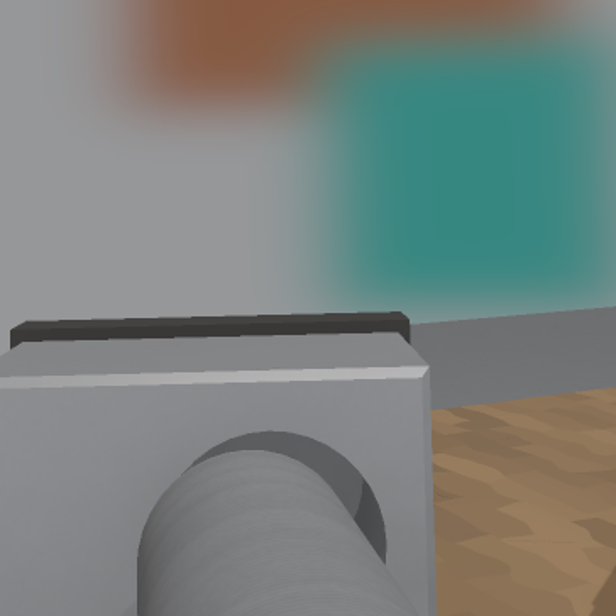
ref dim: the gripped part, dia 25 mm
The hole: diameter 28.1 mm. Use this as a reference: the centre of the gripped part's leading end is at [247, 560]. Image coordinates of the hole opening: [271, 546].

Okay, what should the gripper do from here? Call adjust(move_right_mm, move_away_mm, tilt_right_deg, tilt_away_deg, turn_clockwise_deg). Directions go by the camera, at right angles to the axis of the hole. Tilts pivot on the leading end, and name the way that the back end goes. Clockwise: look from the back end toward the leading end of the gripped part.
adjust(2.8, 1.3, -8, 0, 0)
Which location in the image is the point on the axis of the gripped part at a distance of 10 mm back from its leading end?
[258, 595]
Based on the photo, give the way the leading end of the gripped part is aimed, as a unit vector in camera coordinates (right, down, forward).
[-0.14, 0.04, 0.99]
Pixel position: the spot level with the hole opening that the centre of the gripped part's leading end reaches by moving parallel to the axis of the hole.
[248, 535]
